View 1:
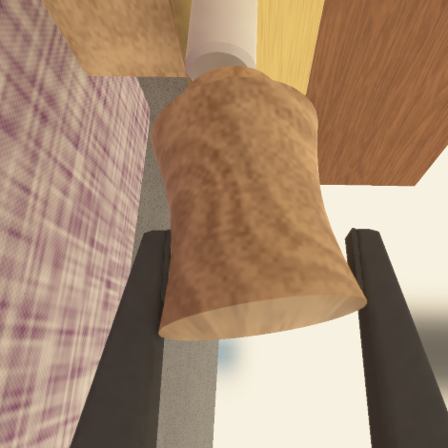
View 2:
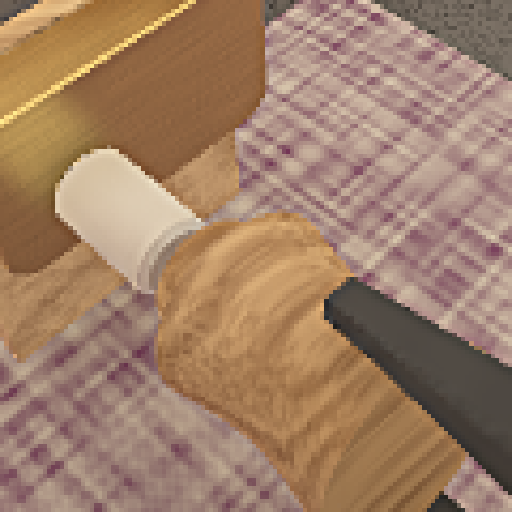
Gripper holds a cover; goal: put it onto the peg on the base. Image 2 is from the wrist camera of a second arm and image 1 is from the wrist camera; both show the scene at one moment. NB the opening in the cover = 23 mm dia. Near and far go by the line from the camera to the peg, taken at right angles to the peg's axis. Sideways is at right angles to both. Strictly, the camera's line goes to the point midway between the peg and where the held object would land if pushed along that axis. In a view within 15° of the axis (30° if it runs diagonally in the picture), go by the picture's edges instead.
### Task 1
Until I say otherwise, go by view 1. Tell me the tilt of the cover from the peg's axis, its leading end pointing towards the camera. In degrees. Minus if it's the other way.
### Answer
-5

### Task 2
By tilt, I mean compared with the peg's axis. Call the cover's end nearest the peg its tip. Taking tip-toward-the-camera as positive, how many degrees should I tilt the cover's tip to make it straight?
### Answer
5 degrees

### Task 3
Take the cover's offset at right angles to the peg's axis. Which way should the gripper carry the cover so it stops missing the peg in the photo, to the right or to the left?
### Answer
It should carry it to the left.

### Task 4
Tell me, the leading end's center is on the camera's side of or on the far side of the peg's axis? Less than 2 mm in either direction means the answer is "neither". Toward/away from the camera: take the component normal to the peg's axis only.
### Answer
neither

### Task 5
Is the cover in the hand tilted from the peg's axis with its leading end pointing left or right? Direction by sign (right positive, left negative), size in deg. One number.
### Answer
-9

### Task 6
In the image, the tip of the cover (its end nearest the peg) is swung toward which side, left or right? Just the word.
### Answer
left
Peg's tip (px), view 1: [220, 74]
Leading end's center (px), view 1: [230, 102]
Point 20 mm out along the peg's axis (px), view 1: [216, 127]
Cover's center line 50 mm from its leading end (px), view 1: [253, 253]
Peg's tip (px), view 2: [178, 261]
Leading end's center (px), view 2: [207, 274]
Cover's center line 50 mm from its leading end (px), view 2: [352, 399]
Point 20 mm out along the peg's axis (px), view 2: [234, 310]
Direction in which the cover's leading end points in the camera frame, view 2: [-0.65, -0.42, 0.63]
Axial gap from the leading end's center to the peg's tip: 10.1 mm
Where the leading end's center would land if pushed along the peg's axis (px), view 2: [179, 250]
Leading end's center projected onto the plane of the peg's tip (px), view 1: [231, 76]

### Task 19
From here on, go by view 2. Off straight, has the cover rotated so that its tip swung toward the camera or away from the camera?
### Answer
Away from the camera

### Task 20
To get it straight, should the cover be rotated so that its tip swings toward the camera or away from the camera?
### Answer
Toward the camera
